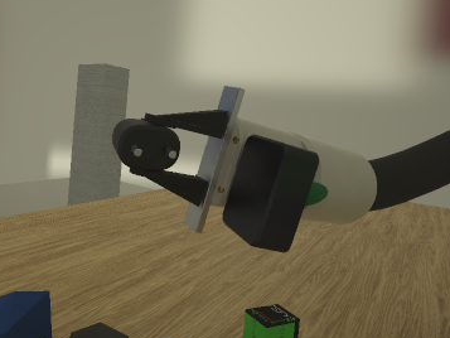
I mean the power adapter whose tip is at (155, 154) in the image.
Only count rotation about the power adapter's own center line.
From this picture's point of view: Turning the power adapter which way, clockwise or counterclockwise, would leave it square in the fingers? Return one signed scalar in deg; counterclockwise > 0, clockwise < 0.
-10

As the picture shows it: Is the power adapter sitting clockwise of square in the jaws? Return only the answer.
no

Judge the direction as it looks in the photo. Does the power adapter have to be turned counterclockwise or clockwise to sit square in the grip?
clockwise
